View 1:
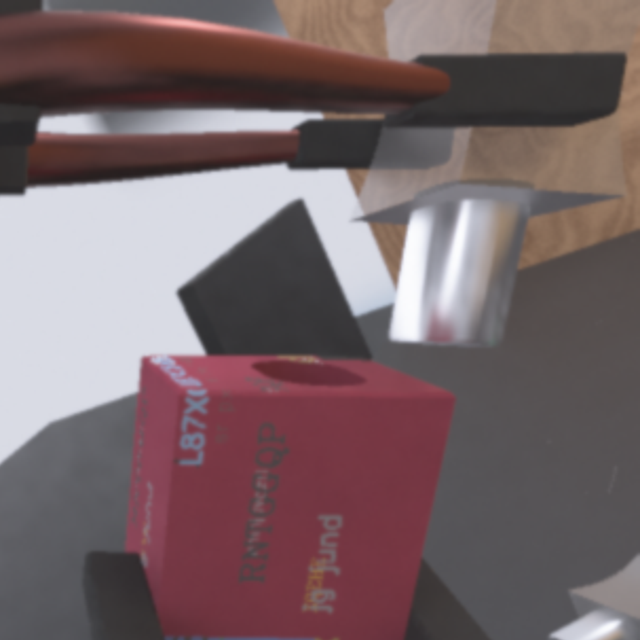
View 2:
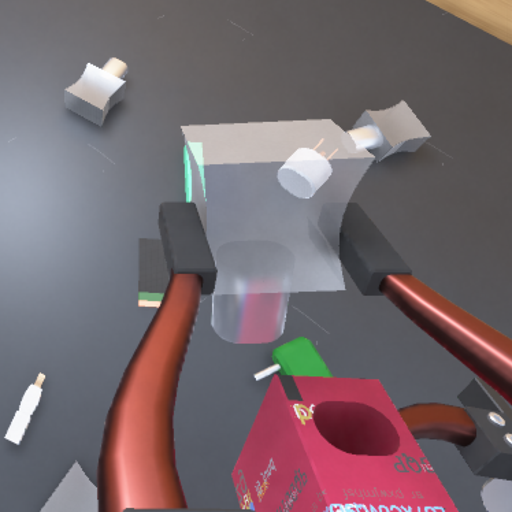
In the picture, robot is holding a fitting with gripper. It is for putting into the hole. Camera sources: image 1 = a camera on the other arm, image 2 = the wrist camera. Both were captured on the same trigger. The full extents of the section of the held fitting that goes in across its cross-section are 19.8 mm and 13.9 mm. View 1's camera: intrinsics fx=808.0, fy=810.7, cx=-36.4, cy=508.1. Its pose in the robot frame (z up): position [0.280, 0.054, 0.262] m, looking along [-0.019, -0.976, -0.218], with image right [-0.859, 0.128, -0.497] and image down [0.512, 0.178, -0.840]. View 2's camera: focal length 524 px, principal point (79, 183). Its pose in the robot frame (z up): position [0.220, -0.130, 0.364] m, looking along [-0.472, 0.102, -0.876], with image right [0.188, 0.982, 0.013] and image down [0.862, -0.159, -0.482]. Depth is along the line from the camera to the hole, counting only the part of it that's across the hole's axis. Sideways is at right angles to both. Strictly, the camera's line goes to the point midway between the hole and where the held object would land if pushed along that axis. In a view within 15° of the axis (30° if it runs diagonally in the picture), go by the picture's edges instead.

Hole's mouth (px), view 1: (306, 372)
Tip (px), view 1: (441, 343)
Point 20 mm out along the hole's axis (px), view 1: (327, 230)
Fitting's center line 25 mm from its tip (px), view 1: (472, 187)
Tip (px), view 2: (246, 326)
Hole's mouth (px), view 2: (355, 427)
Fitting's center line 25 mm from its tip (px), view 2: (255, 253)
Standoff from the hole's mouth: 0.0016 m
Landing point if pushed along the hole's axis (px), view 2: (245, 330)
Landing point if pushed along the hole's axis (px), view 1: (440, 353)
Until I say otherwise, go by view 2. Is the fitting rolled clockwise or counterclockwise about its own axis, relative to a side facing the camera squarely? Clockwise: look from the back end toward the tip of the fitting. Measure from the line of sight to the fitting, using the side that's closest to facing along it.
Counterclockwise
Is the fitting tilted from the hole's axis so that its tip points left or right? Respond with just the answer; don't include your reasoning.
Right
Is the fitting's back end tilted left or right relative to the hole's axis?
Left
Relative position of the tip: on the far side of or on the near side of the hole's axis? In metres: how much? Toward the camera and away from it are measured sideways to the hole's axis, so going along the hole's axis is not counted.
0.0123 m to the far side
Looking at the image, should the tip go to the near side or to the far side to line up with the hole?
Near side
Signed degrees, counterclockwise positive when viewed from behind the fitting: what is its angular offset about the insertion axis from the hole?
-2
